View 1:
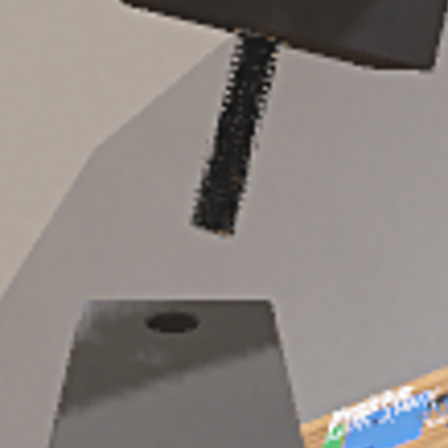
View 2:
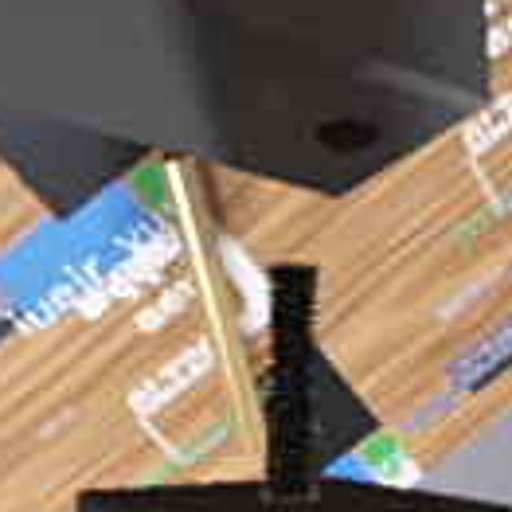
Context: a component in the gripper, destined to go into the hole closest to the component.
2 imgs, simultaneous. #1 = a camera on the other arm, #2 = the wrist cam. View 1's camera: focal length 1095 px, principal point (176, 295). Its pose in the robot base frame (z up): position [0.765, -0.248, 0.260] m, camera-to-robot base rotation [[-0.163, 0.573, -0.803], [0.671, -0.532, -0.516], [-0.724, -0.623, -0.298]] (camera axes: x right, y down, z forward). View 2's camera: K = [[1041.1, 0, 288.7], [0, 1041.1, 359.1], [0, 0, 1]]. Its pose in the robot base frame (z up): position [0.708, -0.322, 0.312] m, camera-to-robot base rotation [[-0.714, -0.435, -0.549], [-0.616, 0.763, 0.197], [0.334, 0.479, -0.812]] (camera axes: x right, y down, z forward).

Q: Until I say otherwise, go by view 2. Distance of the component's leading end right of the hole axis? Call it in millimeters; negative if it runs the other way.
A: -5.6
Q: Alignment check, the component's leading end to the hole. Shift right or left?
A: right
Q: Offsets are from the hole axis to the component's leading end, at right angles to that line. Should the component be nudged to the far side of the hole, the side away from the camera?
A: No
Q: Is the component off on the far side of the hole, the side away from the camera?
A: Yes
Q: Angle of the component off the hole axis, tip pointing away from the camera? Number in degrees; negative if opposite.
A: -16.4
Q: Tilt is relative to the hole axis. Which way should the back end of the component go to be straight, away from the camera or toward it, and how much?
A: Toward the camera, 16.4 degrees.
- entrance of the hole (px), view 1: (173, 321)
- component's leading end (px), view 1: (211, 230)
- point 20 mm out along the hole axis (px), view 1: (173, 166)
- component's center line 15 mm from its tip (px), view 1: (243, 105)
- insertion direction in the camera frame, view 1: [0.00, 0.94, 0.35]
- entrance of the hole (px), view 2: (347, 137)
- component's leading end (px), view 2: (292, 265)
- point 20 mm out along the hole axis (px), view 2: (350, 324)
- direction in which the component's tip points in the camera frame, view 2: [0.01, -1.00, 0.00]
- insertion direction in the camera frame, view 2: [0.00, -0.96, 0.28]
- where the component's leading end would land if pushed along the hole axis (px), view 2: (293, 145)
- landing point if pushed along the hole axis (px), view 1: (209, 332)
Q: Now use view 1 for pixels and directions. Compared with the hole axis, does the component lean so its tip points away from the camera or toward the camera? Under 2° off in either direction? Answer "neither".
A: toward
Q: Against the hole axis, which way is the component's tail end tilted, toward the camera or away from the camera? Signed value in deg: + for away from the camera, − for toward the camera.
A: 8.8
